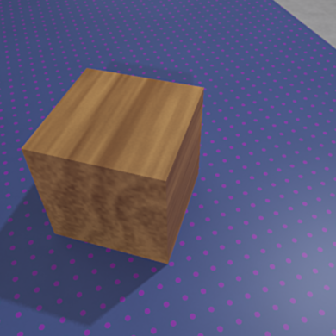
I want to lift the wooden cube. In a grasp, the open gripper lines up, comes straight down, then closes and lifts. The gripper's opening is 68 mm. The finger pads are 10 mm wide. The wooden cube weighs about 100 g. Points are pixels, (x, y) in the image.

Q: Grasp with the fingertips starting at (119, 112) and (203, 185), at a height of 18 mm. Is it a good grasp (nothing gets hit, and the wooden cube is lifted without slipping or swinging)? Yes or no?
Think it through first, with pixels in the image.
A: Way in: clear.
The fingers overlap it by 37 mm from their tips.
They meet a corner or a slope.
That's too steep for friction to hold.
Answer: No
